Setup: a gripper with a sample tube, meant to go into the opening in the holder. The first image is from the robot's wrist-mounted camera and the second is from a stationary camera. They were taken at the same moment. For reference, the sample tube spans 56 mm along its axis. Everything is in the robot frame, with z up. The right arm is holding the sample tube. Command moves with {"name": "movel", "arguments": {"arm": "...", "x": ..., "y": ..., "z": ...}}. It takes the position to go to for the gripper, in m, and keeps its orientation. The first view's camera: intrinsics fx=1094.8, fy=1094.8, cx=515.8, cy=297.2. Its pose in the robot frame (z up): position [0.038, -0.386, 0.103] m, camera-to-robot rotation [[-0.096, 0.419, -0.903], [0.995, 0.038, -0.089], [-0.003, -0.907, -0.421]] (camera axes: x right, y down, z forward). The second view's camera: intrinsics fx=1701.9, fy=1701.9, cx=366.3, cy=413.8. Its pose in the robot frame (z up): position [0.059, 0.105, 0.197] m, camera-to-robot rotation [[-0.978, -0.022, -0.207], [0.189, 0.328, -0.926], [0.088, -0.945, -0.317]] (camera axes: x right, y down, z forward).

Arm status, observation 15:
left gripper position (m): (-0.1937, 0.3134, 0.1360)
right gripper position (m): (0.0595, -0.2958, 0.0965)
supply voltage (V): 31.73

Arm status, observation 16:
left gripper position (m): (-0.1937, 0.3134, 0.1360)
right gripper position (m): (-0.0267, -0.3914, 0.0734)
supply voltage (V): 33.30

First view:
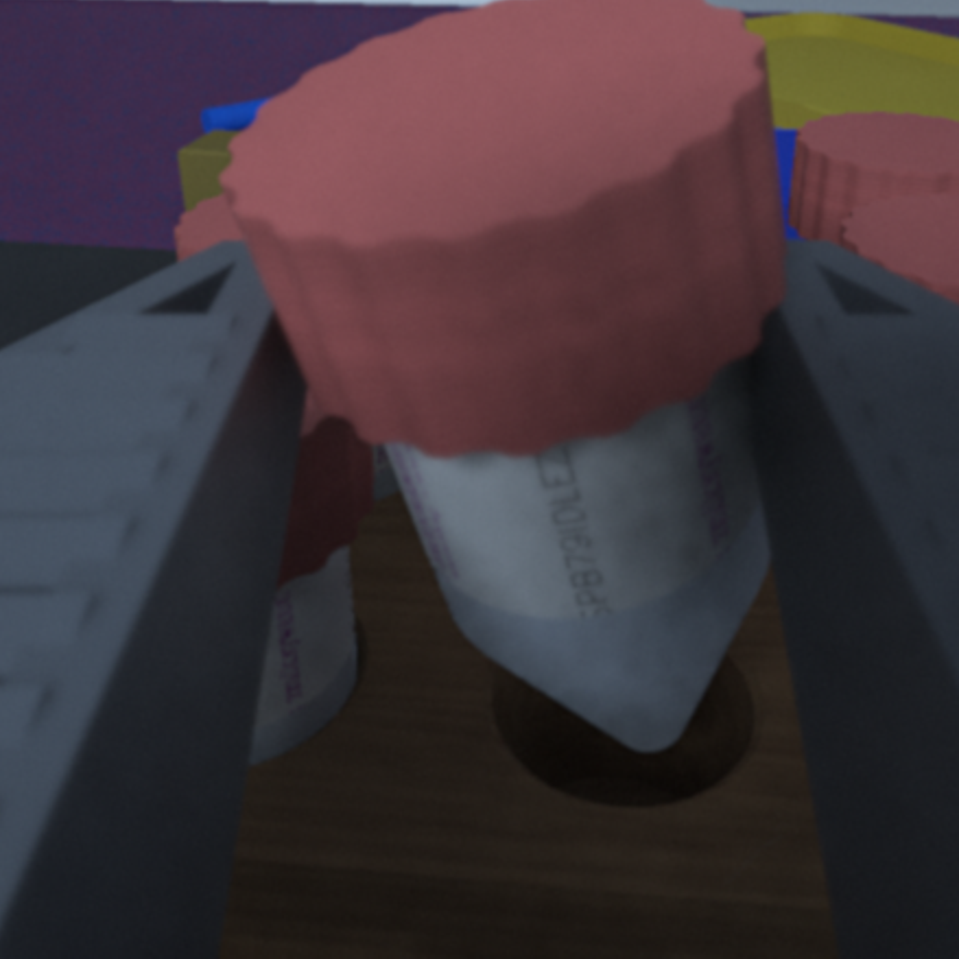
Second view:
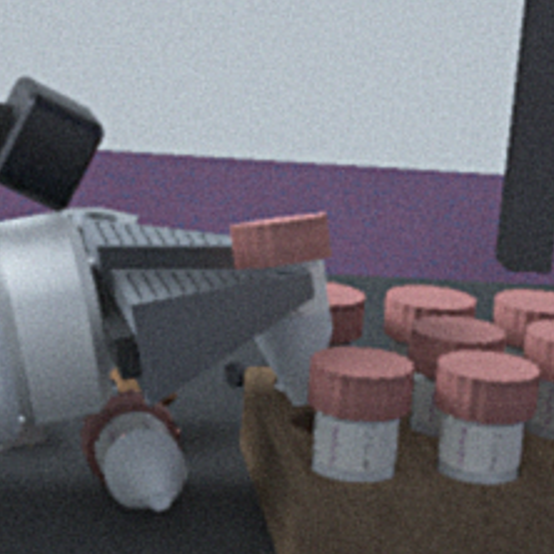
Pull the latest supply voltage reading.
33.30 V
